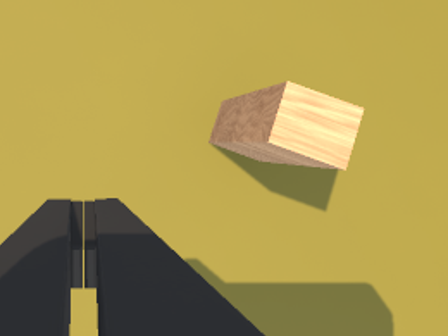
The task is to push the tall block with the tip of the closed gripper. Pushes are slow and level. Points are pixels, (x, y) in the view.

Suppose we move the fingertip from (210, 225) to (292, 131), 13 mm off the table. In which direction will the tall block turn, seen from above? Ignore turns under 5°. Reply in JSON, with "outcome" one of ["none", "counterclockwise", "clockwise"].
{"outcome": "counterclockwise"}
